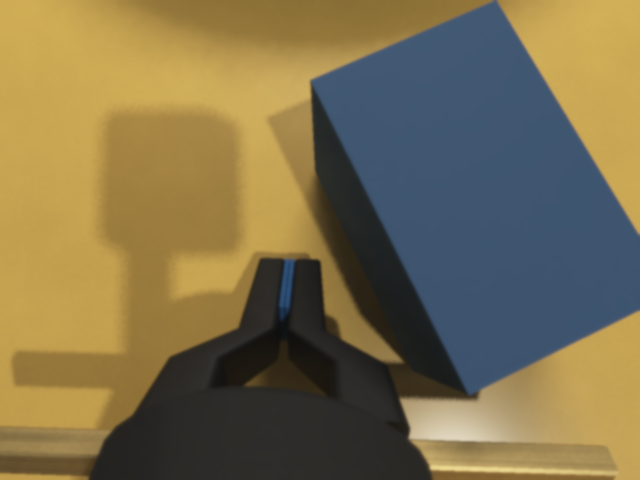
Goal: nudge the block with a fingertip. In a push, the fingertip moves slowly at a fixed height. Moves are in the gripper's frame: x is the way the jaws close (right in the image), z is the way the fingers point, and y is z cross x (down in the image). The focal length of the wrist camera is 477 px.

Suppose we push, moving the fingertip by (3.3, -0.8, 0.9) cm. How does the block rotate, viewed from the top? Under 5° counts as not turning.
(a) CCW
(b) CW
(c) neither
c
